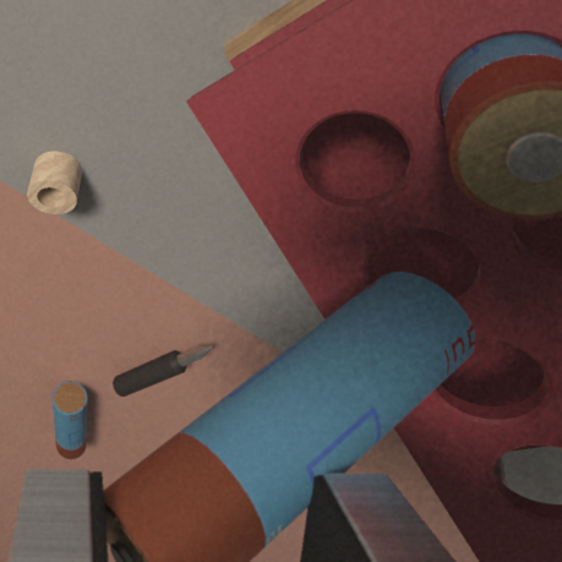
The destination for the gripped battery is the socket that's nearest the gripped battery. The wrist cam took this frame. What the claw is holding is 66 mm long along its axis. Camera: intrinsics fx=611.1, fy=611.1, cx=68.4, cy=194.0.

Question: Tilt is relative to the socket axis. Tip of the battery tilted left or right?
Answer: Right
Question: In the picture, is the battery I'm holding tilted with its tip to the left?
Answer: No
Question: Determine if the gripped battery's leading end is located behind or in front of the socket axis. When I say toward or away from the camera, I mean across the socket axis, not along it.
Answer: behind
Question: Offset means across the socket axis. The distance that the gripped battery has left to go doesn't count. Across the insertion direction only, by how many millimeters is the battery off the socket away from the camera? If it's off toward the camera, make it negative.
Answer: +1.2 mm
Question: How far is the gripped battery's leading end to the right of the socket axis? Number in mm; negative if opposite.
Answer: -0.2
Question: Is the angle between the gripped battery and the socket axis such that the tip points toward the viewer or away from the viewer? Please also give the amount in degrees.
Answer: toward, 6 degrees
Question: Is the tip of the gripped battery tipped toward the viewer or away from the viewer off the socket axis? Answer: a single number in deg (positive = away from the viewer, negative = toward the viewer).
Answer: -6
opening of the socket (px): (421, 275)
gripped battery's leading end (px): (421, 317)
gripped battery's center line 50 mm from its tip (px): (212, 493)
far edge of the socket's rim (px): (422, 317)
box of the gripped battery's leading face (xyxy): [373, 270, 476, 363]
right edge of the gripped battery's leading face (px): (476, 340)
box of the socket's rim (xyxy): [366, 231, 480, 317]
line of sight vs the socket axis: 30 degrees
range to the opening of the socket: 13.5 cm
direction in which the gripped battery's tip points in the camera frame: [0.82, -0.43, 0.38]
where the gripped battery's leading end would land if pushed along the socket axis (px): (420, 280)
